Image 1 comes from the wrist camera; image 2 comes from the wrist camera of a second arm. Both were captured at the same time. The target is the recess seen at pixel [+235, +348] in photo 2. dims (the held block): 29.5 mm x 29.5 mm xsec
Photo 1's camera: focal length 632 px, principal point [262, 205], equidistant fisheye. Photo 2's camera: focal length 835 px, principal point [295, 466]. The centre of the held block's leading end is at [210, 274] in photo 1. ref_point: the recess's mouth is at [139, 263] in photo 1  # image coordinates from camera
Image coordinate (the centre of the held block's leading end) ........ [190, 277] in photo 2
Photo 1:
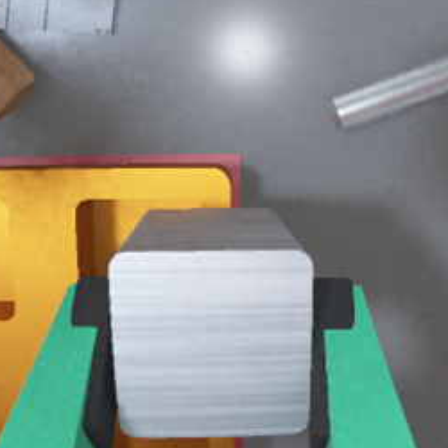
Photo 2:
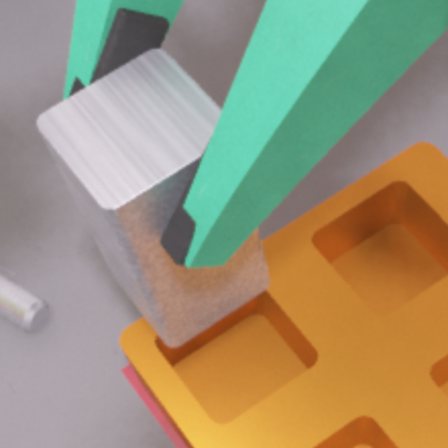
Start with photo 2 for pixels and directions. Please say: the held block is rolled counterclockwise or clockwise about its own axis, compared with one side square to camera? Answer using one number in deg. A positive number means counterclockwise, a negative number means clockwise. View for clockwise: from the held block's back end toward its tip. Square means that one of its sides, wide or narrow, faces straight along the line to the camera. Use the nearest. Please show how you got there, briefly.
Across its tip, its midline runs from [139, 310] to [240, 245]
Square to the camera, that would run from [132, 297] to [247, 256]
So it's rolled about 16° counterclockwise
So: 16
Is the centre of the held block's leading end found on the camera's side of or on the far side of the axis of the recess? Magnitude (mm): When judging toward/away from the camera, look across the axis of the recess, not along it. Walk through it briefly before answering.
Photo 2: tip at [190, 277], recess at [235, 348]
Photo 1: tip at [210, 274], recess at [139, 263]
Let g be the gap along the axis, d the offset away from photo 2's camera, and s the offset to the right in photo 2
s ≈ -5.7 mm
In photo 2 it looks 19.1 mm out along the axis: 0.49 g + 0.87 d + 0.02 s = 19.1
In photo 1 it looks 13.9 mm across the axis (right is positive): 0.95 d + 0.31 s = 13.9
Solving: g = 9.9 mm, d = 16.5 mm
So: far side, 16.5 mm
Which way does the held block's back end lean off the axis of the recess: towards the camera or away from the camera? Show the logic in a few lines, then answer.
If it were straight, the held block would be seen about 35° from end-on
It's seen about 38° from end-on
Its back end leans 38 - 35 = 3° away from the camera, so its tip points towards the camera
So: away
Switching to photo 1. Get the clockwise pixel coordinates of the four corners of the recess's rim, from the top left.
[74, 199], [203, 198], [205, 326], [81, 324]
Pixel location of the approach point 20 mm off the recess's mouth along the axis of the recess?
[124, 284]
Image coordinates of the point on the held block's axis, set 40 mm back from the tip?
[211, 331]
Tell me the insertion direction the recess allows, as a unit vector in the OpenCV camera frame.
[-0.03, -0.13, 0.99]
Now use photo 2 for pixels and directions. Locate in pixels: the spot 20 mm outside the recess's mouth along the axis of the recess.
[224, 305]
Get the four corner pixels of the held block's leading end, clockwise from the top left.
[108, 270], [207, 208], [274, 284], [171, 352]
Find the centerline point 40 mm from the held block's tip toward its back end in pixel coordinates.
[146, 157]
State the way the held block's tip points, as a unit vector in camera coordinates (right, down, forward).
[0.10, 0.39, 0.92]
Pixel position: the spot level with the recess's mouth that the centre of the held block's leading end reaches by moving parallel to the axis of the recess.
[197, 299]
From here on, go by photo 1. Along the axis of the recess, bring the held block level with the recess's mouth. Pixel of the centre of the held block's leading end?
[212, 264]
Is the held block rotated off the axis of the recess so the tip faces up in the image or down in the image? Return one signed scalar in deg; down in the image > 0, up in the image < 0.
1
